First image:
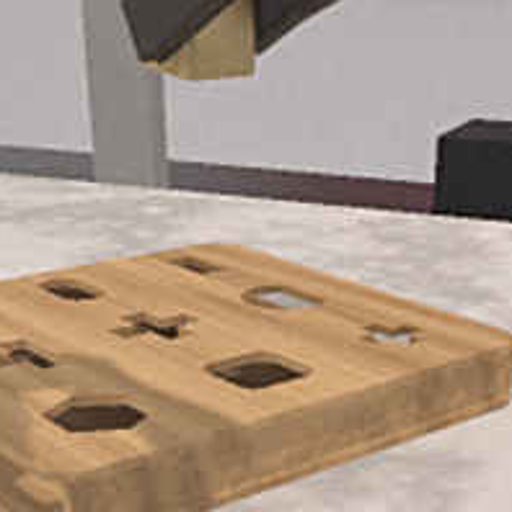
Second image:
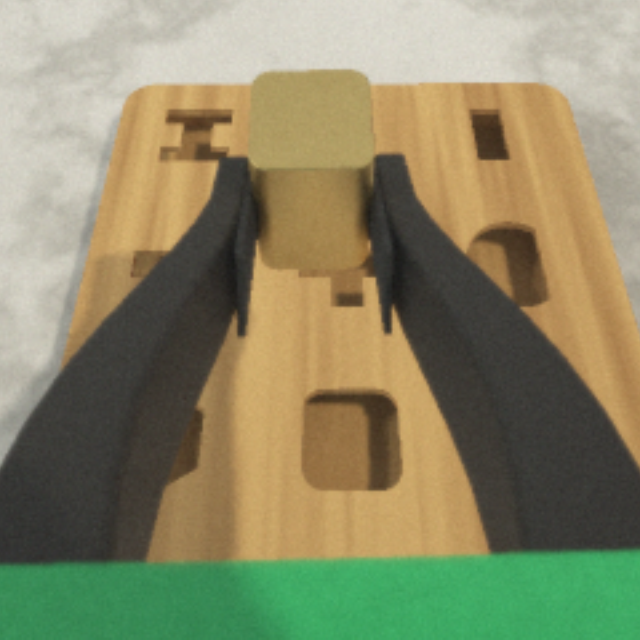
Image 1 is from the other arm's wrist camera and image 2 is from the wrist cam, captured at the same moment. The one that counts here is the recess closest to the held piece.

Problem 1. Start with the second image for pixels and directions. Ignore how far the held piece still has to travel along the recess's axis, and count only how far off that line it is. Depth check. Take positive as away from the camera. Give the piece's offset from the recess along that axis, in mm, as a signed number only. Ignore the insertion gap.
+9.6
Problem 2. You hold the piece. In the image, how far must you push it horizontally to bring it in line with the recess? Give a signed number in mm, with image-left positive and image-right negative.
-8.2 mm
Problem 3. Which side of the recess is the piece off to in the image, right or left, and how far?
Left, 8.2 mm
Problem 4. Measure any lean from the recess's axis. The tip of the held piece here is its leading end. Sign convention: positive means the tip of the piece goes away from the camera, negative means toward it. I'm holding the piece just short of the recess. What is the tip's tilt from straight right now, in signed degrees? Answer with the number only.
6
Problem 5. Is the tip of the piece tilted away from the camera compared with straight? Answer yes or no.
yes
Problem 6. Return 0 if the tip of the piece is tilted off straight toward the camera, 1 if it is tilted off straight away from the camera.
1
